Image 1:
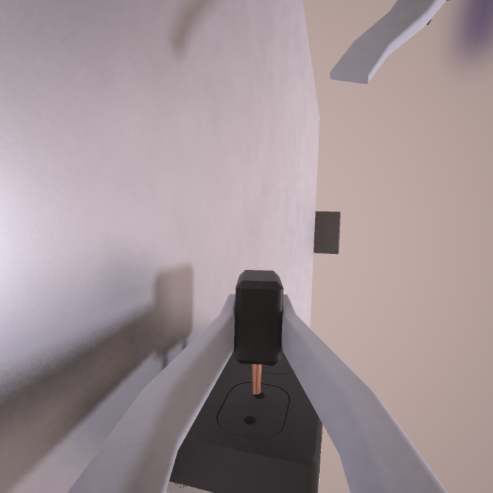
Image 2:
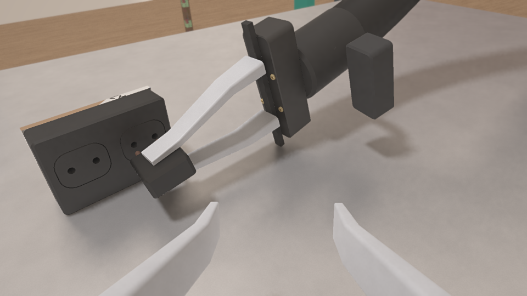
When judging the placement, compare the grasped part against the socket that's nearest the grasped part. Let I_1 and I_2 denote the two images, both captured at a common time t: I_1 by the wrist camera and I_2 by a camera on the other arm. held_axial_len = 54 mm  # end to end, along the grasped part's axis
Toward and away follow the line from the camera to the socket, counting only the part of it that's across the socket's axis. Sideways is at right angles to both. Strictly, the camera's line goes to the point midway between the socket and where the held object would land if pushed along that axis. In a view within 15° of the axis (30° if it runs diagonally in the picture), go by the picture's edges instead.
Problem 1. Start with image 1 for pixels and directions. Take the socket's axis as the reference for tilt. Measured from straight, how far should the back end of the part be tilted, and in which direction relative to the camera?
6°, toward the camera

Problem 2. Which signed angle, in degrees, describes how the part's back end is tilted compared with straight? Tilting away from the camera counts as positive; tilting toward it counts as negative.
+6°

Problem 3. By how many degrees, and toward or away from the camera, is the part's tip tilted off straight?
6 degrees, toward the camera.

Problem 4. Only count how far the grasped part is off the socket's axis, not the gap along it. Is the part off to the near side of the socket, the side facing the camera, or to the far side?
far

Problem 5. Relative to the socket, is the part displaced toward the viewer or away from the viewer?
Away from the viewer

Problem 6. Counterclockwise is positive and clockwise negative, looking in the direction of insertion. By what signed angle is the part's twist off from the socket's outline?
+13°

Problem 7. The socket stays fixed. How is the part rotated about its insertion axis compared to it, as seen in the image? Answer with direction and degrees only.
counterclockwise 13 degrees

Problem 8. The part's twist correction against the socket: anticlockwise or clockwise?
The twist correction is clockwise.

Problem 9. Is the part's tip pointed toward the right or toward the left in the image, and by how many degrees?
Toward the left, 2°

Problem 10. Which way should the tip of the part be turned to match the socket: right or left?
Right

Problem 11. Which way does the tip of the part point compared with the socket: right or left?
Left
